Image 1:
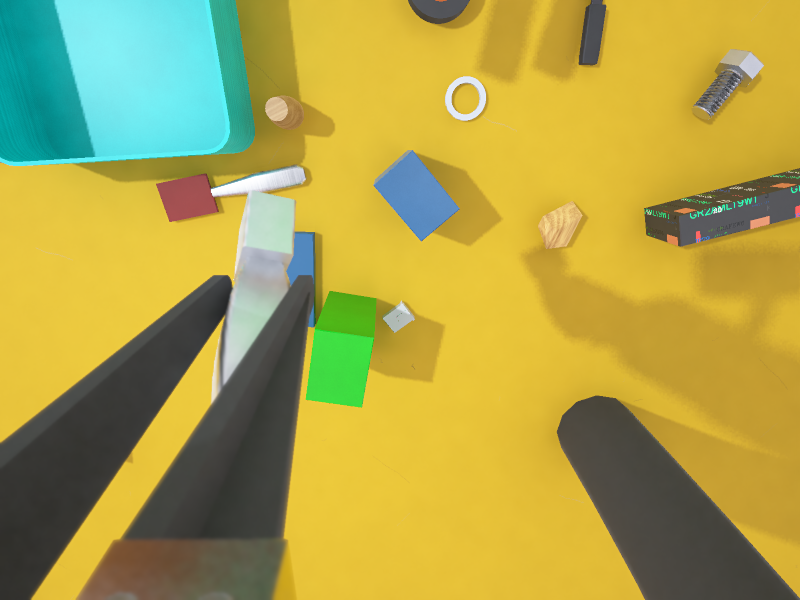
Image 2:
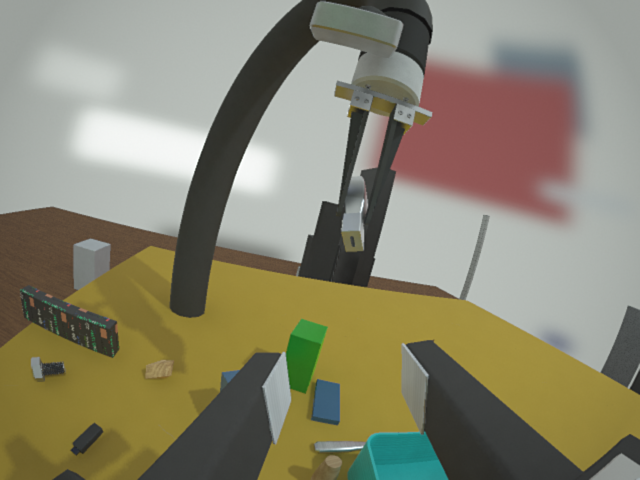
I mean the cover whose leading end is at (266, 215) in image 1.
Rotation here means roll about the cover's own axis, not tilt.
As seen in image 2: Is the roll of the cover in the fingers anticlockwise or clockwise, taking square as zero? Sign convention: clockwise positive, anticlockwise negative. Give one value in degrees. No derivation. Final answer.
-25

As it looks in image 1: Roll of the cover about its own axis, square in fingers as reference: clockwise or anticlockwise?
clockwise

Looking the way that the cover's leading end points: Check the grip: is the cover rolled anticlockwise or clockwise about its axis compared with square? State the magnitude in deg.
clockwise, 25°
